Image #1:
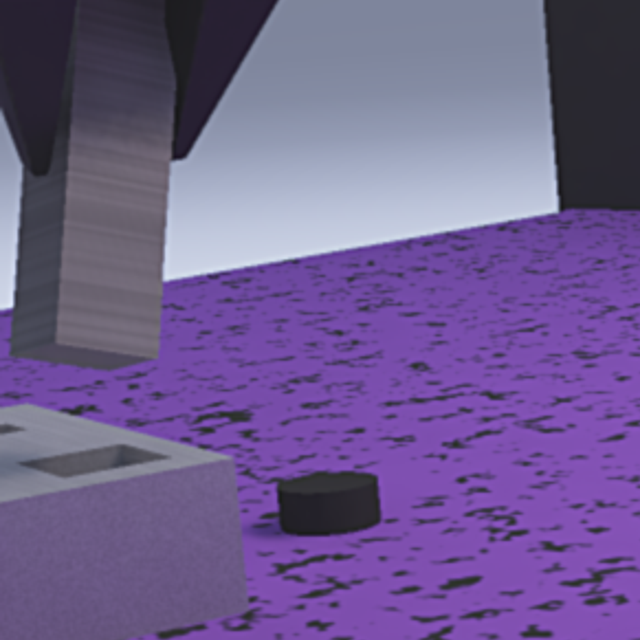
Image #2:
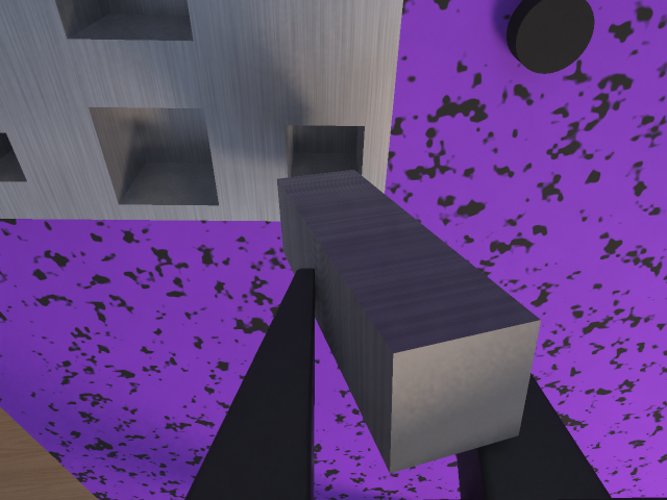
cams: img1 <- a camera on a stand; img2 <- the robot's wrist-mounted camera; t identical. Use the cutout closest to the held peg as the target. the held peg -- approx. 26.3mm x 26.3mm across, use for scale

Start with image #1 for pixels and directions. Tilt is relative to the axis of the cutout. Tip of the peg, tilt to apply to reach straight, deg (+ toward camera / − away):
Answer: -18°
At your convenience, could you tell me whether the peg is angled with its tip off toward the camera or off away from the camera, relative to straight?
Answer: Toward
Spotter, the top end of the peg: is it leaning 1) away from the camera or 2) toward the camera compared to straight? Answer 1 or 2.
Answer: 1
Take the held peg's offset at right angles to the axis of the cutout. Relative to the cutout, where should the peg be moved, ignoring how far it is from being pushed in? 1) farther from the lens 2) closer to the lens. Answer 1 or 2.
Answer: 1
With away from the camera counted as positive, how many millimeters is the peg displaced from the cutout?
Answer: -5.6 mm
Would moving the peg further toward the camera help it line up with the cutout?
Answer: No
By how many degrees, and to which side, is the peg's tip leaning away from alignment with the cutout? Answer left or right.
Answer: 10 degrees, left
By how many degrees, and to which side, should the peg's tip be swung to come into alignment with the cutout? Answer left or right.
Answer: 10 degrees, right
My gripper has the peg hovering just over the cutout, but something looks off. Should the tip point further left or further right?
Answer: Further right.
